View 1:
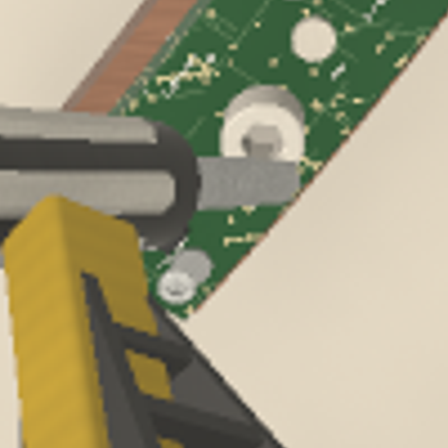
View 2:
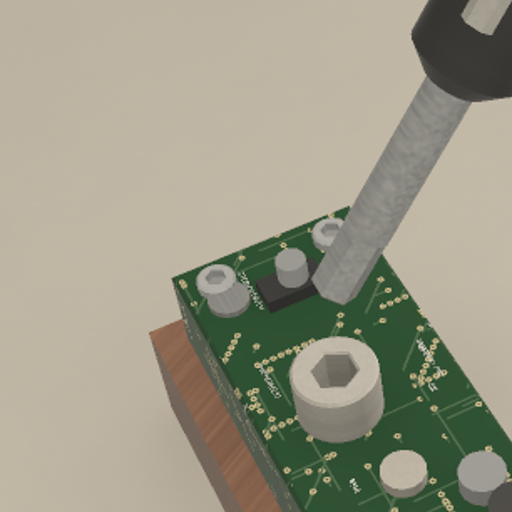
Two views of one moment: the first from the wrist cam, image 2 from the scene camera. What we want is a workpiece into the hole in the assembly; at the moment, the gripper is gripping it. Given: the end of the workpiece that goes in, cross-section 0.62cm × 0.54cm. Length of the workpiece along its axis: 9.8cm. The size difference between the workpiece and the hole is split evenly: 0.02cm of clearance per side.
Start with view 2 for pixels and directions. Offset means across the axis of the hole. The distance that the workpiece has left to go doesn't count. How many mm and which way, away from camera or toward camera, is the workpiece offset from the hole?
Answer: 4.4 mm toward the camera.
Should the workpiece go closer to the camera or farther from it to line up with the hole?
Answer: Farther
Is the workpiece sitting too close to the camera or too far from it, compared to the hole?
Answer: Too close
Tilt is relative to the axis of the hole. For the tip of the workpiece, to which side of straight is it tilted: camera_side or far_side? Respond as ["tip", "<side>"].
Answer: ["tip", "camera_side"]
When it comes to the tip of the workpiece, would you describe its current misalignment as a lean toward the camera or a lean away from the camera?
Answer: Toward
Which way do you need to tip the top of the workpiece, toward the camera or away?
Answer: toward
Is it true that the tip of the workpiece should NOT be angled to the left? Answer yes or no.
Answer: yes
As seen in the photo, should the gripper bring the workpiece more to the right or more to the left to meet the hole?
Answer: It should bring it more to the left.
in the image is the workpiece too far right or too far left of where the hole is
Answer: too far right
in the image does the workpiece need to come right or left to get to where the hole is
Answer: left
